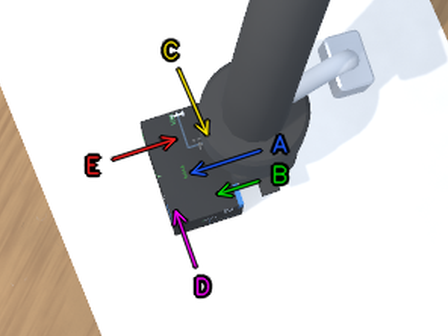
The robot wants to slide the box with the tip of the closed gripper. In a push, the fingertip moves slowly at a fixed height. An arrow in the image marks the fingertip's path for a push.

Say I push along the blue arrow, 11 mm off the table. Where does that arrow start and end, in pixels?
From (260, 150) to (192, 172)

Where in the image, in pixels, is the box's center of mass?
(191, 168)

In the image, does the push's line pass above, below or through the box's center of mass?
Through it

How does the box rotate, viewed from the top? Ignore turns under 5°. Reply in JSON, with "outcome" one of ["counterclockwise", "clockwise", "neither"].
{"outcome": "neither"}
